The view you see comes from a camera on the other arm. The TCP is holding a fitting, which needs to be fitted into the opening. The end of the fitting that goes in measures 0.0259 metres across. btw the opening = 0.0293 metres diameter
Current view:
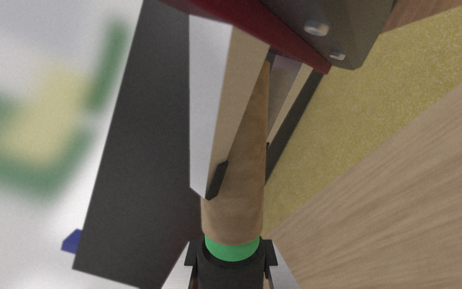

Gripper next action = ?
Shift the fitting 3.5 mm away from the camera. Then guide it straight in.
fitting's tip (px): x=232, y=240
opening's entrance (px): x=231, y=244
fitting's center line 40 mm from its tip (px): x=232, y=161
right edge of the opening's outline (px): x=259, y=244
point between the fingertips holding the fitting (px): x=229, y=175
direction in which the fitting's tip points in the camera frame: [0.00, 0.97, 0.24]
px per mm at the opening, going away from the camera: 1.5
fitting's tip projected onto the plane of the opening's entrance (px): x=232, y=249
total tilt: 0 deg
